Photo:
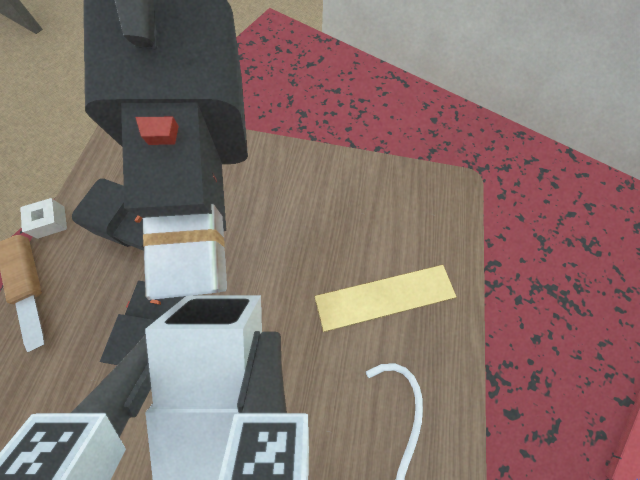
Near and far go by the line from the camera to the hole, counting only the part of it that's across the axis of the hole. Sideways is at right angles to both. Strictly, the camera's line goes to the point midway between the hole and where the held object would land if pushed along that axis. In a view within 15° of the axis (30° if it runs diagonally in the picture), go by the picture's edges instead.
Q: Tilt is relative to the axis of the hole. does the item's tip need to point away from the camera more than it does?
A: yes
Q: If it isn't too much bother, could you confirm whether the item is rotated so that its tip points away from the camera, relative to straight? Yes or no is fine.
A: No
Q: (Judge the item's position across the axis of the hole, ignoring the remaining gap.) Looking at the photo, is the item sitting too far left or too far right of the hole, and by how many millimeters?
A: Too far left, 5.6 mm
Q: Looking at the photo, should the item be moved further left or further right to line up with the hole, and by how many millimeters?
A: Further right, 5.6 mm
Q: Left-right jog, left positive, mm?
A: -5.6 mm
